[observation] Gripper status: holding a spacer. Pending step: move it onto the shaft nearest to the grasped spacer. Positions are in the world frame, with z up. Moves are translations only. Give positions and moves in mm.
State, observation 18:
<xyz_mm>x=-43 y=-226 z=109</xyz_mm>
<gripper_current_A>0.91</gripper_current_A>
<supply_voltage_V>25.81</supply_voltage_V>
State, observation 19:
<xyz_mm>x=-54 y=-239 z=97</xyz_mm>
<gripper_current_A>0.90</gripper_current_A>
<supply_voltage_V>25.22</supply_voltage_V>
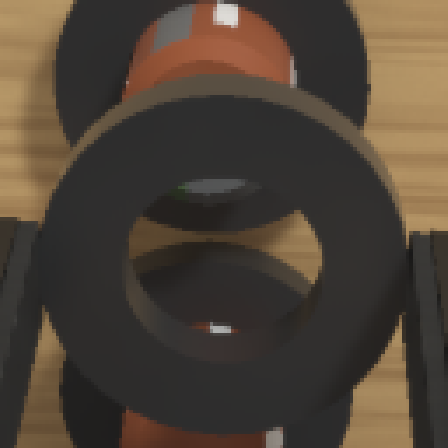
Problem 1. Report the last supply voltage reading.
25.22 V
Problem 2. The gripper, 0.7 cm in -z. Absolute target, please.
x=-54 y=-239 z=90
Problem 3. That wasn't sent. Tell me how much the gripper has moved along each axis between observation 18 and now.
x=-11 y=-13 z=-12
